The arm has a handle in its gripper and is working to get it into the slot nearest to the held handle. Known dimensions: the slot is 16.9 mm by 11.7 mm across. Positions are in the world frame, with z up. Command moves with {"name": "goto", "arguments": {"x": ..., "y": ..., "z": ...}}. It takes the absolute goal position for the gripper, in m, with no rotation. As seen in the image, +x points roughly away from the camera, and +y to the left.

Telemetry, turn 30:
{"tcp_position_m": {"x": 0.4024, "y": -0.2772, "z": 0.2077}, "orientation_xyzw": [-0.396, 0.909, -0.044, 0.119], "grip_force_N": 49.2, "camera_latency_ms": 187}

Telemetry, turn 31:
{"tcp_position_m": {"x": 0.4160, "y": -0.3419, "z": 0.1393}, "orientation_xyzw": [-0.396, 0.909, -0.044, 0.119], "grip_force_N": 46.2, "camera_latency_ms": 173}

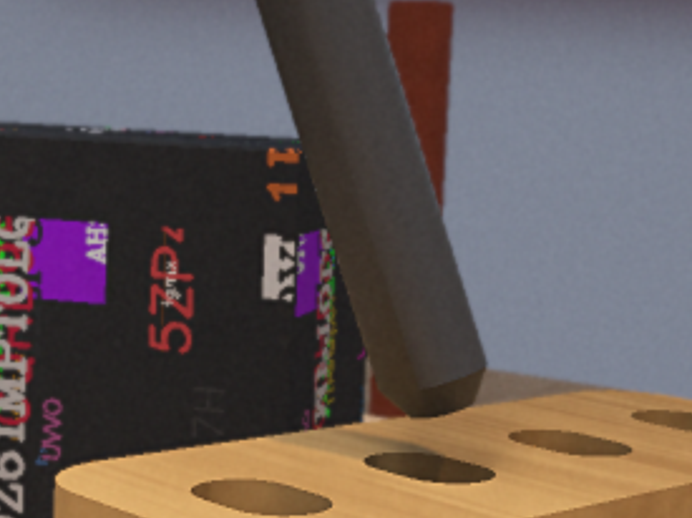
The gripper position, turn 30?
{"x": 0.4024, "y": -0.2772, "z": 0.2077}
